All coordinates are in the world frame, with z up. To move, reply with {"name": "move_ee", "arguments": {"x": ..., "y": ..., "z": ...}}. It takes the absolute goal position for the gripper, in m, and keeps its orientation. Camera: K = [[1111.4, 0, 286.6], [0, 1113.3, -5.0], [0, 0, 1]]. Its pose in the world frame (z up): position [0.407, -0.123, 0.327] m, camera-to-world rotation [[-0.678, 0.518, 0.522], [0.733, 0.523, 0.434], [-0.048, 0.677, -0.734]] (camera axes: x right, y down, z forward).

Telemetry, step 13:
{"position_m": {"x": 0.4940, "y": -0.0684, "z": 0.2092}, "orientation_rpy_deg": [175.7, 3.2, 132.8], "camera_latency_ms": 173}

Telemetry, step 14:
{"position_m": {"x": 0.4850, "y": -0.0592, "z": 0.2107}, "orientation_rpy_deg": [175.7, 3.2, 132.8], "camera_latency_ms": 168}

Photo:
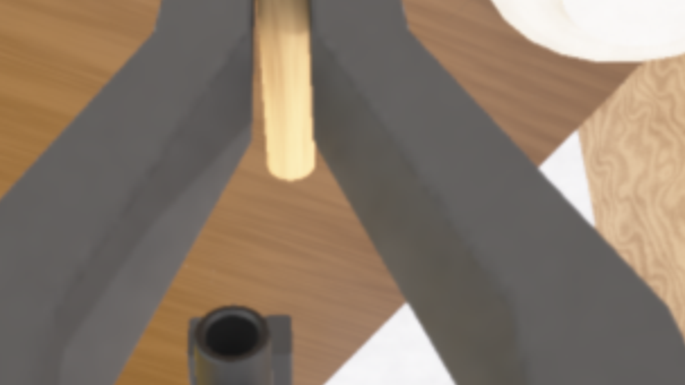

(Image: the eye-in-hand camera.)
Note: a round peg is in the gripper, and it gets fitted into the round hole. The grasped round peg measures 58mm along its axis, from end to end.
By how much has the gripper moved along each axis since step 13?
{"x": -0.0090, "y": 0.0092, "z": 0.0015}
